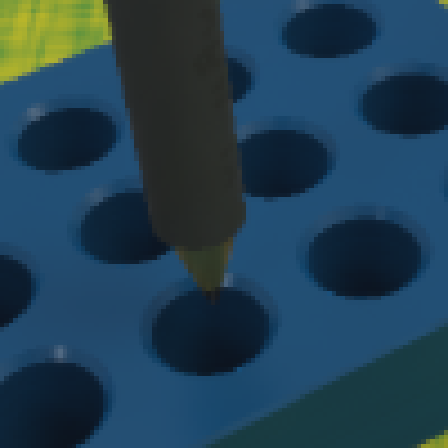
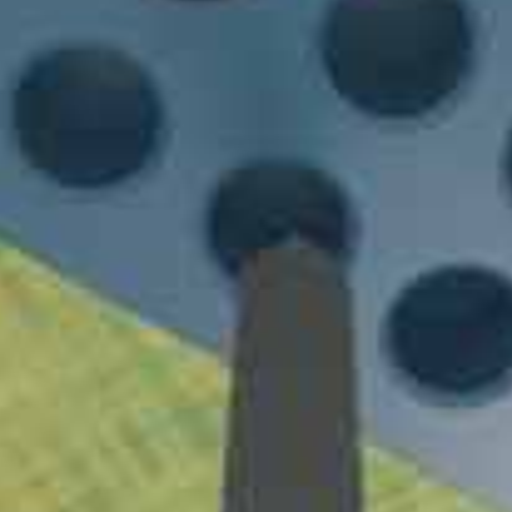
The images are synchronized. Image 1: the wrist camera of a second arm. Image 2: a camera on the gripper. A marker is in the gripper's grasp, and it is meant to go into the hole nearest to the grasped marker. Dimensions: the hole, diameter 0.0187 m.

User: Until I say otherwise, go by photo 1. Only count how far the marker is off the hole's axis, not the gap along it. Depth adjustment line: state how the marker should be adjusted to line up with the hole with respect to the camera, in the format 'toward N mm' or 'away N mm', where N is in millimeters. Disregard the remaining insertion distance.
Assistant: toward 1.8 mm

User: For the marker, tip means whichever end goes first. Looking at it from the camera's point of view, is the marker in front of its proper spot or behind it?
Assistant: behind

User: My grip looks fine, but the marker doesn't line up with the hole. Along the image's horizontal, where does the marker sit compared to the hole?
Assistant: To the right of it.

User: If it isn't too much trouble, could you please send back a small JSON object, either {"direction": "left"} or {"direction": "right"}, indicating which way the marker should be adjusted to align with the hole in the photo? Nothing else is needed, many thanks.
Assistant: {"direction": "left"}

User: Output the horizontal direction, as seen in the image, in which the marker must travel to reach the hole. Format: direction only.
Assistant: left
